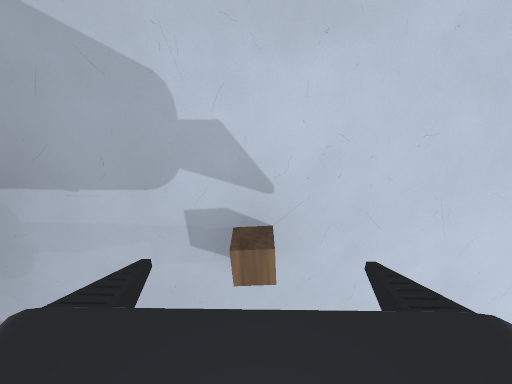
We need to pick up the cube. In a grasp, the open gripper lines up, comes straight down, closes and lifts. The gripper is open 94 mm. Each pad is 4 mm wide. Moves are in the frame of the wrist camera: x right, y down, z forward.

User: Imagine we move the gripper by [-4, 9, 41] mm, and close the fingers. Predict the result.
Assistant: It's held firmly, and lifts cleanly.

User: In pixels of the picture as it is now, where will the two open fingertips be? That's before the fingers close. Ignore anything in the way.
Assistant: [170, 260] and [329, 262]

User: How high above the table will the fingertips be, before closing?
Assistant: 4 mm

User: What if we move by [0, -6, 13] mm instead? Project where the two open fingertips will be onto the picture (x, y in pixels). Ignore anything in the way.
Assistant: [161, 243] and [354, 245]

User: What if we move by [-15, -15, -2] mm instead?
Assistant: [113, 229] and [331, 231]
